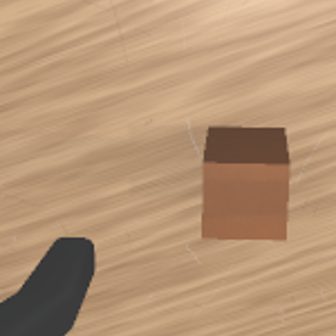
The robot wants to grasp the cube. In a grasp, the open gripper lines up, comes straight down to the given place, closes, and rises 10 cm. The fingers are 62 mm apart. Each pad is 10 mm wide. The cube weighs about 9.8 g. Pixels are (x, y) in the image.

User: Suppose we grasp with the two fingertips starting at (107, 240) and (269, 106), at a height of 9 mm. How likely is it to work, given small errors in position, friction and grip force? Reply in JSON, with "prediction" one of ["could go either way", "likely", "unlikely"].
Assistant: {"prediction": "unlikely"}
